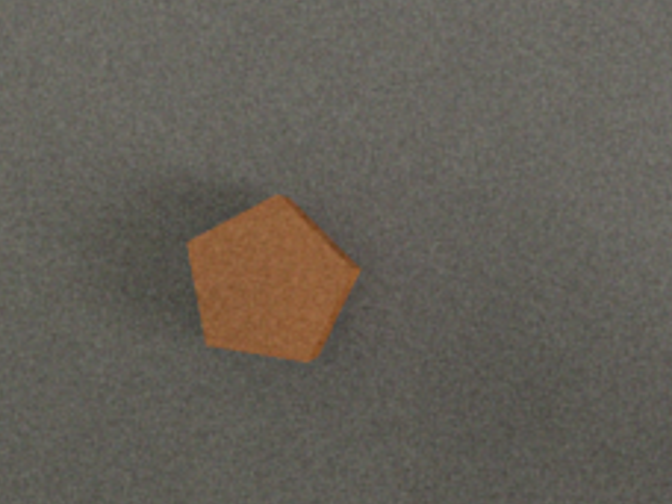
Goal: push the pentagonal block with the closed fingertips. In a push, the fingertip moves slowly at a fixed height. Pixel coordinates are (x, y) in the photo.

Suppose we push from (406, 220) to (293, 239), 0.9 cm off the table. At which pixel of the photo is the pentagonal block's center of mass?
(273, 282)

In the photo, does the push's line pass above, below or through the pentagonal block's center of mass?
Above it

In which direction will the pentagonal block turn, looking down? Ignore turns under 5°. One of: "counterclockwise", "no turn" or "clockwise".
counterclockwise
